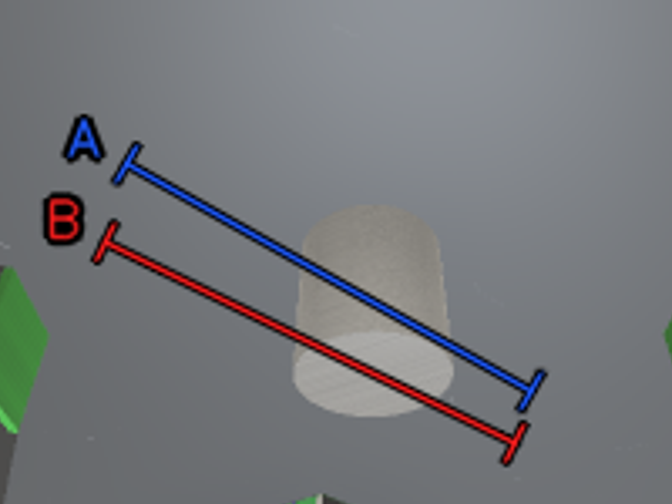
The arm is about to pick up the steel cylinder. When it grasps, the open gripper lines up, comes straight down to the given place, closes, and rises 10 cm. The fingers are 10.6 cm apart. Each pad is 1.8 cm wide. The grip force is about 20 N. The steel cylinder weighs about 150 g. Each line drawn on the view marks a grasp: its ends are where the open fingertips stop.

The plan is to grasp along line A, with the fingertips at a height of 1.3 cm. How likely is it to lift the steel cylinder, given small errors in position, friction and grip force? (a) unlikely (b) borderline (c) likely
c
